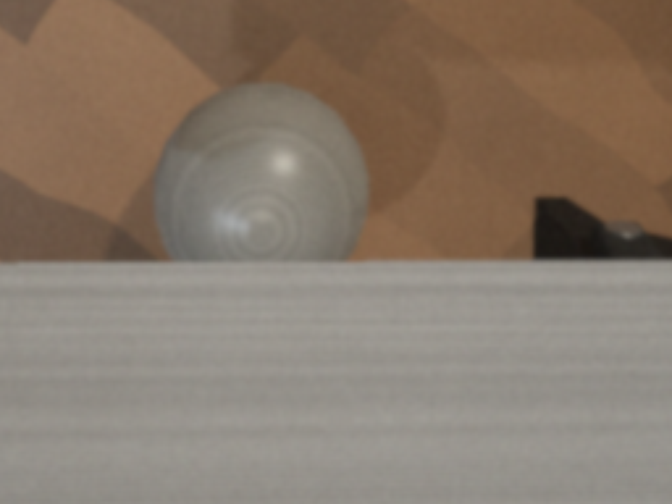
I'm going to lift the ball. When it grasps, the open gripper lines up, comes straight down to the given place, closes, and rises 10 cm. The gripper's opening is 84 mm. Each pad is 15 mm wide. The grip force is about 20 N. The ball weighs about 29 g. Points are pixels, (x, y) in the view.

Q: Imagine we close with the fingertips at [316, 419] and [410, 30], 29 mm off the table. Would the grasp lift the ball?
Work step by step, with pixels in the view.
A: Way in: clear.
The fingers overlap it by 12 mm from their tips.
They only catch its edge, so the first finger pushes it aside.
Answer: No.
